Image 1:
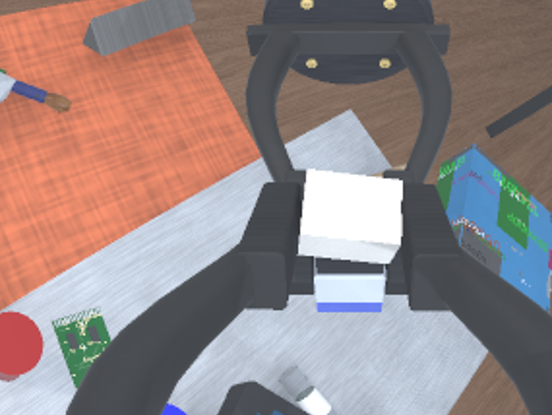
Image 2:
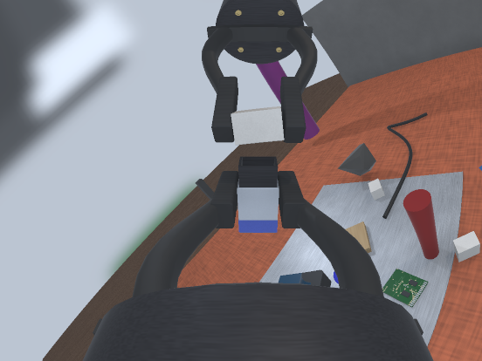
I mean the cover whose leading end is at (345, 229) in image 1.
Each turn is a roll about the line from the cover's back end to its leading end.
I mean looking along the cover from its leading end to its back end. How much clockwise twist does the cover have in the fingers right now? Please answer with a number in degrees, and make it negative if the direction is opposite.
-3.3
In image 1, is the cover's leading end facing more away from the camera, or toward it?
away
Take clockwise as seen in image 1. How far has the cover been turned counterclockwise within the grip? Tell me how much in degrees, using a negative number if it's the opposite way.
-3.3
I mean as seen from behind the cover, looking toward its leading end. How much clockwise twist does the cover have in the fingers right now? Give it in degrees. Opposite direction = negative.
3.3
